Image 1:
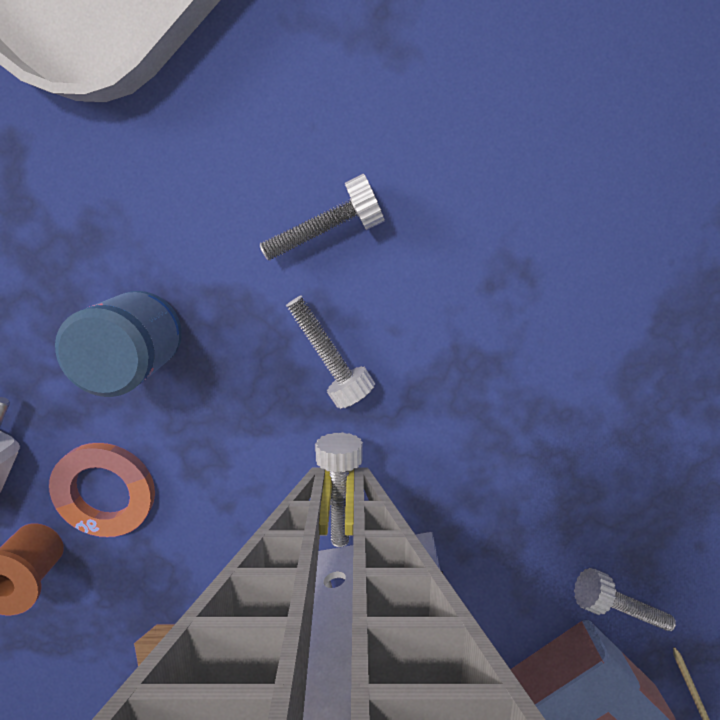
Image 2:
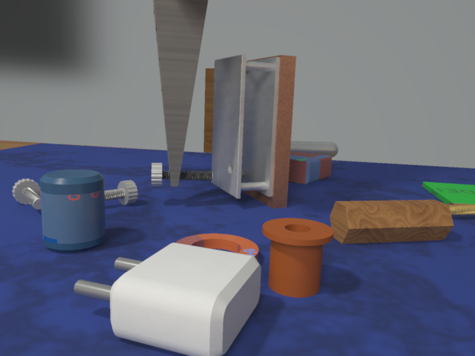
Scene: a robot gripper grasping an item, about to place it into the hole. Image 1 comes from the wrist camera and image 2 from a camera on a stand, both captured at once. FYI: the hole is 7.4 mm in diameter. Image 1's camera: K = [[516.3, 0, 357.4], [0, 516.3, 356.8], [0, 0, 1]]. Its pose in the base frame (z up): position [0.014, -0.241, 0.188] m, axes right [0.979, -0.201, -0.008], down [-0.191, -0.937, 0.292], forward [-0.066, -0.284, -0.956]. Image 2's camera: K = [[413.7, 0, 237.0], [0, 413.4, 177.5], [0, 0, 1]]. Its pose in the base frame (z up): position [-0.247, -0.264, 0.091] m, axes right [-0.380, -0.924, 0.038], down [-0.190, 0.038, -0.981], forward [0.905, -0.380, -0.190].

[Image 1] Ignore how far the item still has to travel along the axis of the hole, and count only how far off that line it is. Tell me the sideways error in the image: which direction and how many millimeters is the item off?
Right, 4.9 mm
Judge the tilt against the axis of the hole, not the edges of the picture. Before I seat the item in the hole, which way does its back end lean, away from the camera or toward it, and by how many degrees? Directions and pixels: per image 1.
Toward the camera, by 3.2 degrees.
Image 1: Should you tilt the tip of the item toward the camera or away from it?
toward
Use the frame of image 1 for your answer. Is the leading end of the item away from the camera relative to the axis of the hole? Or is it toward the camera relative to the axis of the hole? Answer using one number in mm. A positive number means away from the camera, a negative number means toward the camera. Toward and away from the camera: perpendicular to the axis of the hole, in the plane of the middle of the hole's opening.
4.5
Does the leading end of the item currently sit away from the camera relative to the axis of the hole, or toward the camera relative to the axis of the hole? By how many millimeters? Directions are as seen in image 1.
Away, 4.5 mm
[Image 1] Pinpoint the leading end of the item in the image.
x=340, y=541
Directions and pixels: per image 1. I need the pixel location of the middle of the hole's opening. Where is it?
x=334, y=579
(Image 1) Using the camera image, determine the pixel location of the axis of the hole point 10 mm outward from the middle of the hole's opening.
x=327, y=554
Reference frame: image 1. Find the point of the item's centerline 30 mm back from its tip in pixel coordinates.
x=339, y=459
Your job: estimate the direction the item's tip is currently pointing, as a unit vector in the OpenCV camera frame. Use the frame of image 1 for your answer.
[0.00, 0.95, 0.30]
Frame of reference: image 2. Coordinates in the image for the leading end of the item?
x=212, y=175
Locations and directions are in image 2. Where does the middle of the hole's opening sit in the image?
x=230, y=167
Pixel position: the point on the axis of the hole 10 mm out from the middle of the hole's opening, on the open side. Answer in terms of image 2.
x=214, y=168
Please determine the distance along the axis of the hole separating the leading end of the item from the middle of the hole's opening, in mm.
9.9 mm
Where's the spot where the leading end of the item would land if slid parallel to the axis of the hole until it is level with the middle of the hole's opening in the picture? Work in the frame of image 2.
x=227, y=175
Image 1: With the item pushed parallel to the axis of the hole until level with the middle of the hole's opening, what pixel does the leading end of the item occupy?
x=346, y=566
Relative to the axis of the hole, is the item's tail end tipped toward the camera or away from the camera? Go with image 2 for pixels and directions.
Away
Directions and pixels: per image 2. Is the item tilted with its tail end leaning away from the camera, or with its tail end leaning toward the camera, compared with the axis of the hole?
Away
